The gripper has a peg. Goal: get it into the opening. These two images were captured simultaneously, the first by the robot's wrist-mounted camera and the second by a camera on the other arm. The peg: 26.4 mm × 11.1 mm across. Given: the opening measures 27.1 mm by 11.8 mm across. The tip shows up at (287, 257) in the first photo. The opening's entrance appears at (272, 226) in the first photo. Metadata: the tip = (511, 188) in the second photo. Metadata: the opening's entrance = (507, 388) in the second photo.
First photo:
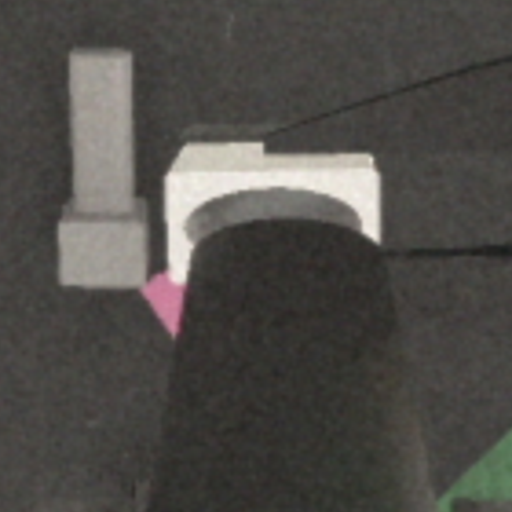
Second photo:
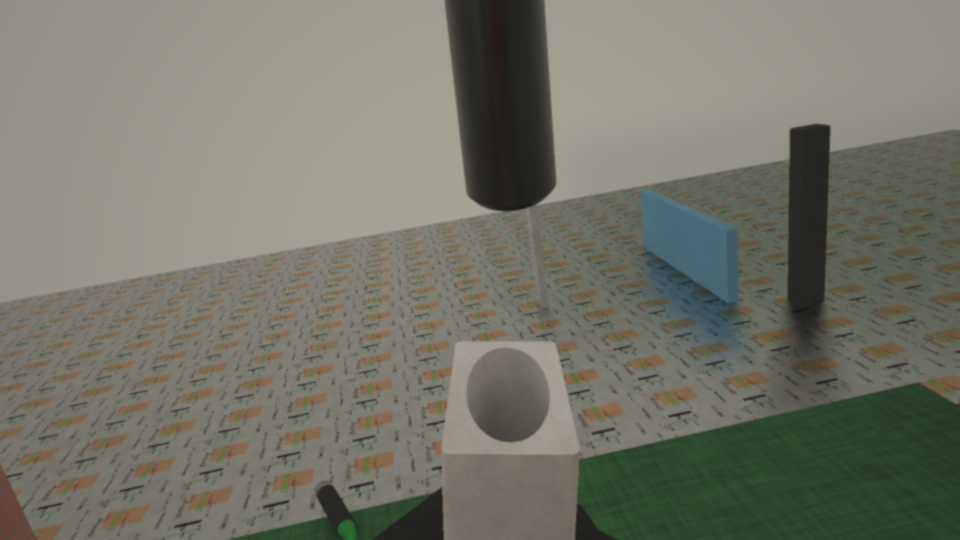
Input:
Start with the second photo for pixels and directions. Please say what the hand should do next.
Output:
Swing the peg's tail end 6° right, pivoting on its tip. Move the peg 2.2 mm farther from the camera. Then guide it straight in.
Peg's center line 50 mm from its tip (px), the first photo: (289, 377)
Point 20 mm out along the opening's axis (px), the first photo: (271, 248)
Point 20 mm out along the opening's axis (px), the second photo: (509, 253)
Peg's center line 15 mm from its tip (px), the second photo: (500, 61)
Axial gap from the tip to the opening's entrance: 29.1 mm
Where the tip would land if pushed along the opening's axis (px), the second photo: (509, 395)
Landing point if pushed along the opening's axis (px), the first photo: (287, 225)
